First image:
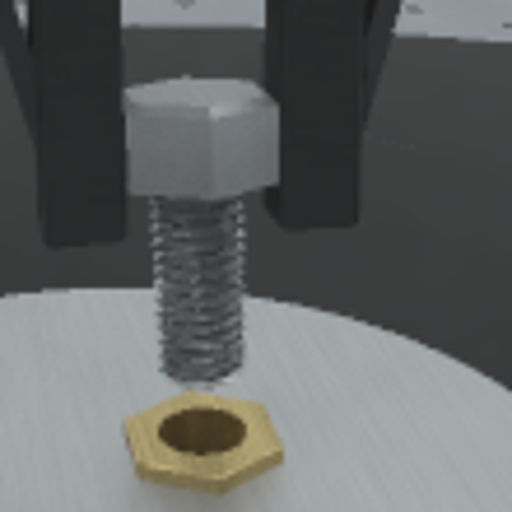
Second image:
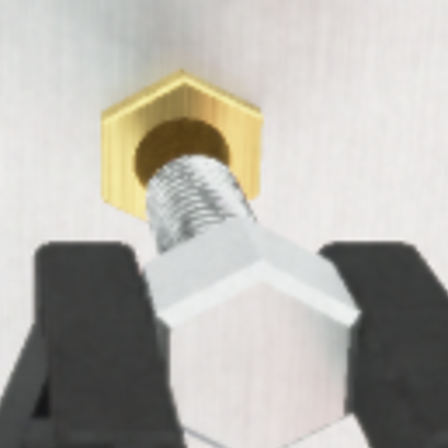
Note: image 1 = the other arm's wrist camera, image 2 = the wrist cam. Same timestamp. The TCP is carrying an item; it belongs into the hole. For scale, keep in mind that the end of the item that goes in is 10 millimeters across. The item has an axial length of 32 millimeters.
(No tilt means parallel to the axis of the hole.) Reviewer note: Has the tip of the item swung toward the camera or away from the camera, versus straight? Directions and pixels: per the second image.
The tip has swung 6° away from the camera.
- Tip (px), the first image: (201, 372)
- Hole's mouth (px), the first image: (202, 430)
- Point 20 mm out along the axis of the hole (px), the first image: (203, 275)
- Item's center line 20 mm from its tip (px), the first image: (197, 202)
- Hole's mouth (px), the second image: (182, 161)
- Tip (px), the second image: (192, 199)
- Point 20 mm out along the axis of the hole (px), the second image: (215, 265)
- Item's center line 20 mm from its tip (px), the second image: (228, 295)
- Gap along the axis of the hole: 7.9 mm
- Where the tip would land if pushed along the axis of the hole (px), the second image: (180, 161)
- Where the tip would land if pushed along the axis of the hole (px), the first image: (201, 430)

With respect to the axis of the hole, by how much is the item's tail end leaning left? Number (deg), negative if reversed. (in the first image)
1
